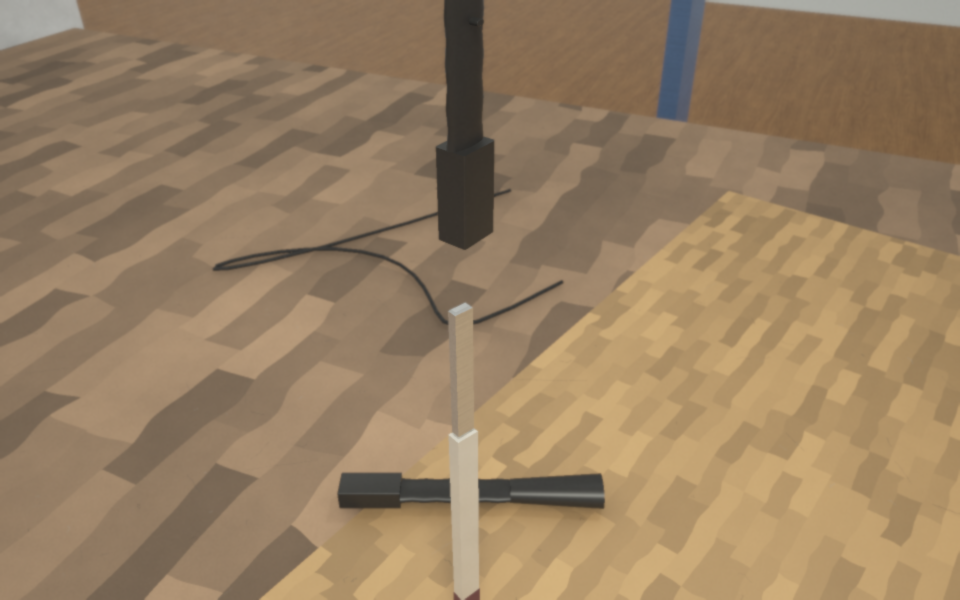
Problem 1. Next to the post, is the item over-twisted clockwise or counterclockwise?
counterclockwise
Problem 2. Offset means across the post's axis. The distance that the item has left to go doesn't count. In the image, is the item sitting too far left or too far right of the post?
Right
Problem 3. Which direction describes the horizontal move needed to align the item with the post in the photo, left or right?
Left
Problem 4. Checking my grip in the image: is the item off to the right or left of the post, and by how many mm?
Right, 1.8 mm
